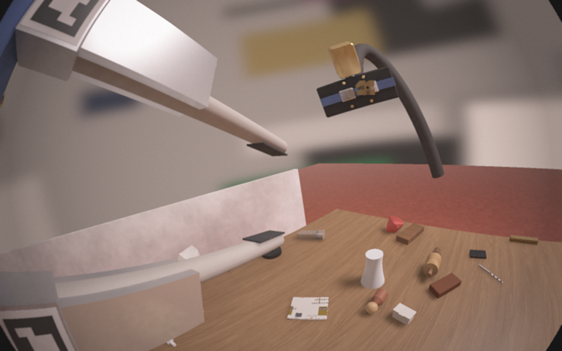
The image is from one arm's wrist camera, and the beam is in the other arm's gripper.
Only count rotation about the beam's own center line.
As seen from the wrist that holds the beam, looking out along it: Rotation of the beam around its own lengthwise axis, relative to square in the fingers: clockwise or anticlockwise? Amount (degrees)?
anticlockwise, 16°
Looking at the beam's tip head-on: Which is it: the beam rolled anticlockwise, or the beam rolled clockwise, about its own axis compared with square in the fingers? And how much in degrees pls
clockwise, 16°
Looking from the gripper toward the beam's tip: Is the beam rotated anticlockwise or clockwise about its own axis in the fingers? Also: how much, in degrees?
anticlockwise, 16°
